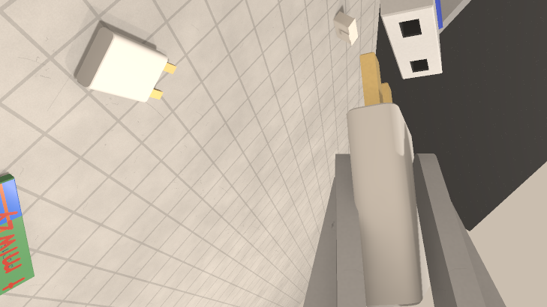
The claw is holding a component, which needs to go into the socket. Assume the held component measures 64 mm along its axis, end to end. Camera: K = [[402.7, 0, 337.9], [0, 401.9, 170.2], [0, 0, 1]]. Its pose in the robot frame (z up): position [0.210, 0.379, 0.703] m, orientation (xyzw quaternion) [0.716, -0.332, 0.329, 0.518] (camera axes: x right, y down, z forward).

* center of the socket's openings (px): (415, 48)
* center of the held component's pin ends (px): (376, 73)
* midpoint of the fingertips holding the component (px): (382, 159)
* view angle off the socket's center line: 60°
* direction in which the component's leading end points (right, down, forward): [-0.08, -0.98, 0.19]
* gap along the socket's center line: 8.6 mm
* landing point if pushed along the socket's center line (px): (375, 47)
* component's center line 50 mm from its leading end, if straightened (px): (383, 243)
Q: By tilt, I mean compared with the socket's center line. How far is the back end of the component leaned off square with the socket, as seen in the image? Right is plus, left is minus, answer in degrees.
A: 3°
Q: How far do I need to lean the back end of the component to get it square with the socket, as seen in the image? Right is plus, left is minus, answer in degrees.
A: -3°
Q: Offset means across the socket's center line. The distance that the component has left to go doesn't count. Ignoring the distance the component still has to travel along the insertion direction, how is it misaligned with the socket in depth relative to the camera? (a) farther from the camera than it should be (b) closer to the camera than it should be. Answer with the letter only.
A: b
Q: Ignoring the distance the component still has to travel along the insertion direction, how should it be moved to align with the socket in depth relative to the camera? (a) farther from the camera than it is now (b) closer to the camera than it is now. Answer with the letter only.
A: a
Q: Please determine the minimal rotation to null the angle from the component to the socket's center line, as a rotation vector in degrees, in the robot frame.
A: [-2, -4, -3]
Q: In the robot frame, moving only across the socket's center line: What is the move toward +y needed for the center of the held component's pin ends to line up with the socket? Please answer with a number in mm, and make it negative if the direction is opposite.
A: -2.7
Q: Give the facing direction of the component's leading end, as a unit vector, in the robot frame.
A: [0.78, 0.07, -0.63]
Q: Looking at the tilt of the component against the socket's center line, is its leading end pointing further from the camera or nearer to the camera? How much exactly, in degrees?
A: nearer, 4°
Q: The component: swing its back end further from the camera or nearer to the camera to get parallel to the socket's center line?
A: nearer
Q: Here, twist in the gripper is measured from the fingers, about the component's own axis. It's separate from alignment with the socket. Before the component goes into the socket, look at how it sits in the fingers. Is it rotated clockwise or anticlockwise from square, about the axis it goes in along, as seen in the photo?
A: It's rotated anticlockwise from square.
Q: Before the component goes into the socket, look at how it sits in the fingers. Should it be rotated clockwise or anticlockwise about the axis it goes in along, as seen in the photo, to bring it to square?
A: It should be rotated clockwise.
